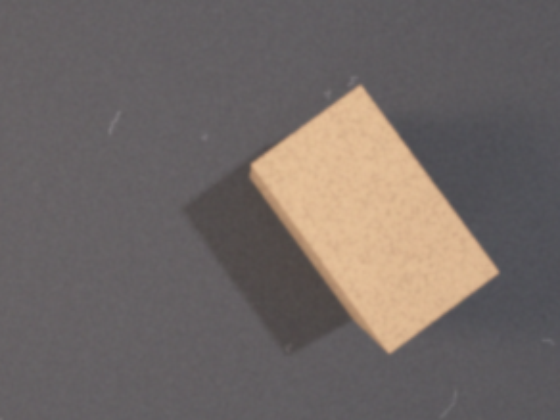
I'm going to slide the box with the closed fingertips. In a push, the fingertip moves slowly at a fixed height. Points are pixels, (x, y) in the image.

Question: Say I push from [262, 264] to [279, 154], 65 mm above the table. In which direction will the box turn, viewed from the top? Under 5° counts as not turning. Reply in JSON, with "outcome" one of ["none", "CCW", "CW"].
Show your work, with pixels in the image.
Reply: In the image, it goes mostly up.
The center of mass is at [356, 218]. Projected to the push's height, it's at [367, 218].
The push's line passes left of the center of mass.
Pushing up, left of the center of mass, turns it clockwise.
Answer: {"outcome": "CW"}
